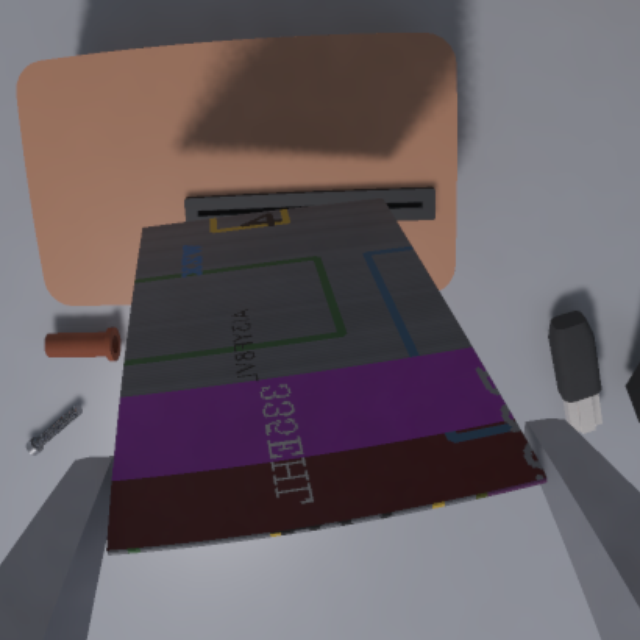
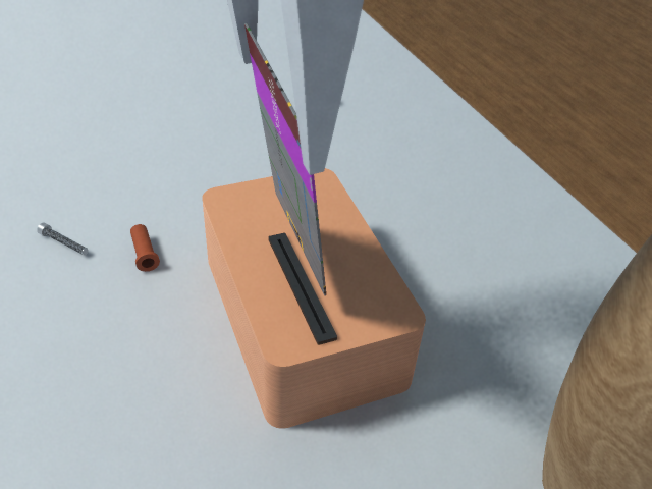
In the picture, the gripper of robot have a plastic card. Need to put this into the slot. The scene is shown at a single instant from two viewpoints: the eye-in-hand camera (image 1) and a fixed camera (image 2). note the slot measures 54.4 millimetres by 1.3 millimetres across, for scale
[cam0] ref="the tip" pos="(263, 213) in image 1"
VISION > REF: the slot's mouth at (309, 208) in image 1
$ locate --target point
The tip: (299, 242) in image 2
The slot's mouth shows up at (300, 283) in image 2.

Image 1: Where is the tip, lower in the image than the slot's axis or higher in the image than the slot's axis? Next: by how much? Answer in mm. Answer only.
2.4 mm higher
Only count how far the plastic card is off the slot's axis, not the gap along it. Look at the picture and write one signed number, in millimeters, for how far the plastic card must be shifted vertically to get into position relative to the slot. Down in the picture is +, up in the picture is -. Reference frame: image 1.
+2.4 mm
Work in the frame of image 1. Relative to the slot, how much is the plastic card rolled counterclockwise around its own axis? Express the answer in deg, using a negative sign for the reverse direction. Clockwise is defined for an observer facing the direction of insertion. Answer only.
1
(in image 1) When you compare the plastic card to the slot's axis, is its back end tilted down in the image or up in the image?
Down
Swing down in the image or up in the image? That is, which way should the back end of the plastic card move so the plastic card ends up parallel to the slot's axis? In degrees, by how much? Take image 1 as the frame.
10 deg up
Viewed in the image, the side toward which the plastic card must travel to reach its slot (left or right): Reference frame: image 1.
Right
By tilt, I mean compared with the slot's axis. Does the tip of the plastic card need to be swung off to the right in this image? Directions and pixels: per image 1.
Yes.
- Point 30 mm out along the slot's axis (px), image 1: (304, 247)
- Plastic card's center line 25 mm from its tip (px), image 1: (275, 268)
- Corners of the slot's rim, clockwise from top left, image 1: (202, 211), (417, 202), (417, 207), (202, 216)
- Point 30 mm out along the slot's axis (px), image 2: (302, 226)
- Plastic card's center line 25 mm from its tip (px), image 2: (294, 203)
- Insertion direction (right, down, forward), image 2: [-0.05, 0.73, 0.68]
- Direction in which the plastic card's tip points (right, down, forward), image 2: [0.05, 0.56, 0.83]
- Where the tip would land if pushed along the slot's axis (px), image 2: (299, 265)
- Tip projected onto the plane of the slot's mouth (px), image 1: (268, 199)
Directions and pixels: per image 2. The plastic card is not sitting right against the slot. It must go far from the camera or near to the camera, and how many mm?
Near to the camera, by 10.0 mm.
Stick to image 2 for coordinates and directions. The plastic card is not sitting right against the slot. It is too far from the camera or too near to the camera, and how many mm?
Too far from the camera, by 10.0 mm.
